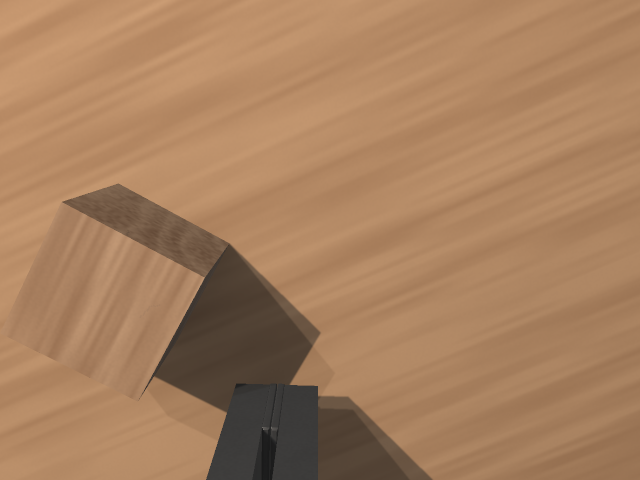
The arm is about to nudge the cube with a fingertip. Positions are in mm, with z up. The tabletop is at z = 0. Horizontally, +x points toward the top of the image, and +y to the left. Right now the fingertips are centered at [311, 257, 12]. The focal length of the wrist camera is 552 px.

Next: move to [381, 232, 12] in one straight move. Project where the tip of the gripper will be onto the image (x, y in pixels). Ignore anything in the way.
[364, 176]

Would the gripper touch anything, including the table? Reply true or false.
false
